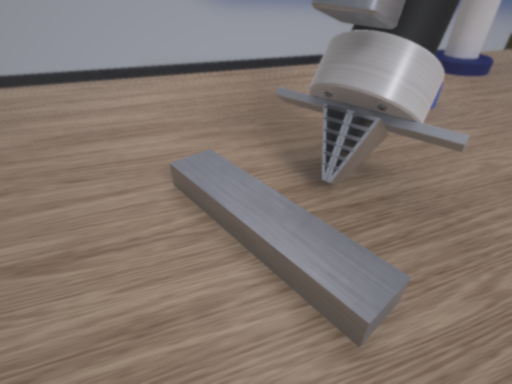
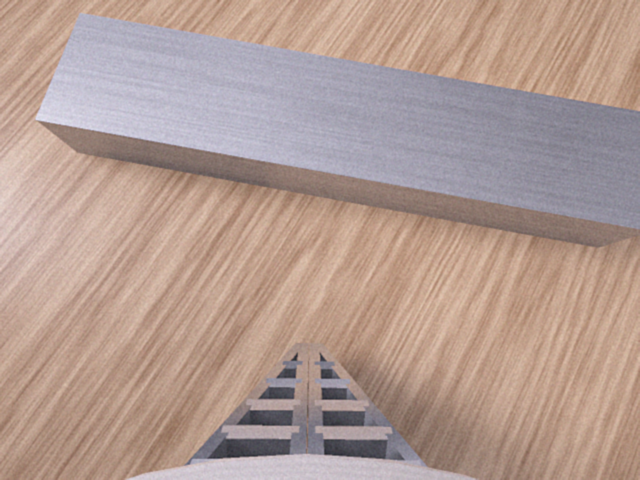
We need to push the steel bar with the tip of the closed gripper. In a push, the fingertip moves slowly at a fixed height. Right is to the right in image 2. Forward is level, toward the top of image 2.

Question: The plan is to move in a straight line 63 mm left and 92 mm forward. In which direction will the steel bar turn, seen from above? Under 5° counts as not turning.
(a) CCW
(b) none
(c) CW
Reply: c
